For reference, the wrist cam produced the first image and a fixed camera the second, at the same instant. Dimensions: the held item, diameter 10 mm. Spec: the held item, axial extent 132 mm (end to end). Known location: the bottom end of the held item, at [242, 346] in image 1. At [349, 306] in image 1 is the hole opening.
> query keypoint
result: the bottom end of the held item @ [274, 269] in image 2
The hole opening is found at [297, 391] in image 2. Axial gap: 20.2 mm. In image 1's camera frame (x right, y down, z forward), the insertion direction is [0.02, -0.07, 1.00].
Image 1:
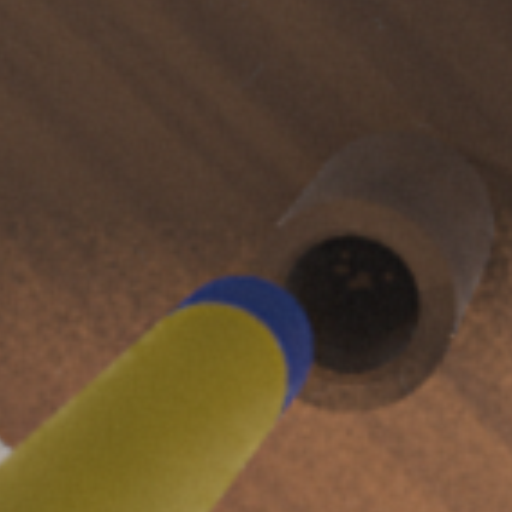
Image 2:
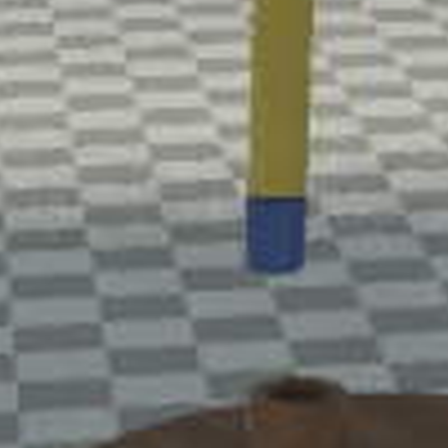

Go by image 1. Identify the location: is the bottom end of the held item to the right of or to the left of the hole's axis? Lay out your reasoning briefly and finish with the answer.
Leading end at [242, 346], hole at [349, 306]
Gap along the axis ≈ 20.2 mm
Pushed straight in, it lands at [291, 277]
Its miss has a component of 58.0 px left
Scale that way ≈ 13.2 px/mm
Offset = 58.0 / 13.2 = 4.4 mm
Answer: Left
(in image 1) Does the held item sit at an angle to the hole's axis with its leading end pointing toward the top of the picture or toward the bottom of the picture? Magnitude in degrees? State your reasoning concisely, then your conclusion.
Leading end at [242, 346]
30 mm back along its center line: [161, 433]
If it were straight, that would be at [149, 476]
The difference has a component of 42.6 px toward the top of the picture
At about 16.85 px/mm, that's 42.6 / 16.85 = 2.5 mm
Its rear end leans asin(2.5 / 30) = 5° that way, so its leading end points toward the bottom of the picture
Answer: Down, 5°
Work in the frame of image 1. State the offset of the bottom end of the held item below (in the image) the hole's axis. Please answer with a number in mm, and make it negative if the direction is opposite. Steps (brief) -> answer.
Leading end at [242, 346], hole at [349, 306]
Gap along the axis ≈ 20.2 mm
Pushed straight in, it lands at [291, 277]
Its miss has a component of 29.0 px toward the top of the picture
Scale that way ≈ 13.14 px/mm
Offset = 29.0 / 13.14 = 2.2 mm
Answer: -2.2
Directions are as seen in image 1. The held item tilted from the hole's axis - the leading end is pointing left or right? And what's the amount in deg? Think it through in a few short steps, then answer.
Leading end at [242, 346]
30 mm back along its center line: [161, 433]
If it were straight, that would be at [149, 476]
The difference has a component of 12.6 px right
At about 16.98 px/mm, that's 12.6 / 16.98 = 0.7 mm
Its rear end leans asin(0.7 / 30) = 1° that way, so its leading end points left
Answer: Left, 1°
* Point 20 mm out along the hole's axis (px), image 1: [306, 377]
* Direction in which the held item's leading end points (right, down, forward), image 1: [-0.01, 0.02, 1.00]
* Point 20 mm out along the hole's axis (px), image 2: [295, 276]
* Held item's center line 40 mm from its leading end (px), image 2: [282, 31]
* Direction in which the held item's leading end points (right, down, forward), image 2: [-0.04, 0.99, 0.14]
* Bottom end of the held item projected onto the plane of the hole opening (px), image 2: [276, 385]
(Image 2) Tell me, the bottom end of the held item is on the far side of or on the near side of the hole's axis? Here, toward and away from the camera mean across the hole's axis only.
Far side
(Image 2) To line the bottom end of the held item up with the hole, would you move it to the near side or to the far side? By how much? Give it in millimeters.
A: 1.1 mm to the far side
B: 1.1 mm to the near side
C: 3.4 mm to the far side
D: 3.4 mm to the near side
D
